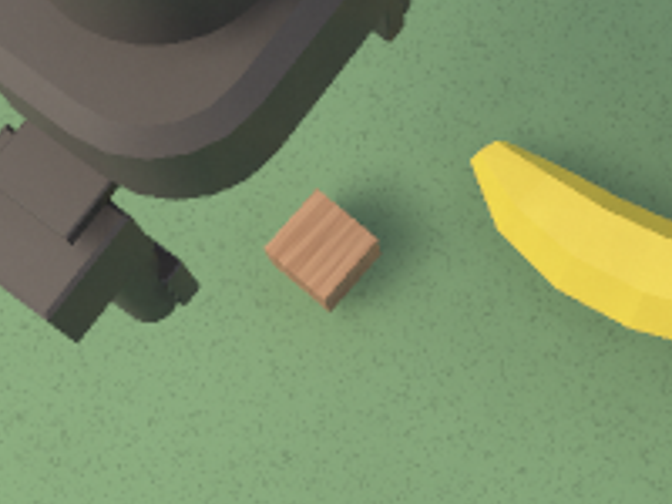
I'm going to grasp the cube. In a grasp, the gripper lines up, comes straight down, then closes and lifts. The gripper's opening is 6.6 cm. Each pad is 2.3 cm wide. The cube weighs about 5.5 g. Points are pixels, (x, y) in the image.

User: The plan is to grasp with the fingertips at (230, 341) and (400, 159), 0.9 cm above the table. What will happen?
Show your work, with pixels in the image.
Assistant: Way in: clear.
The fingers overlap it by 1.2 cm from their tips.
Width at the pads: 2.0 cm
Once gripped, the pads press on it head-on.
Weight: about 5.5 g
Center of mass: (323, 251), 0.3 cm horizontally from the middle of where it's gripped
The pads can hold that.
Answer: It's held firmly, and lifts cleanly.
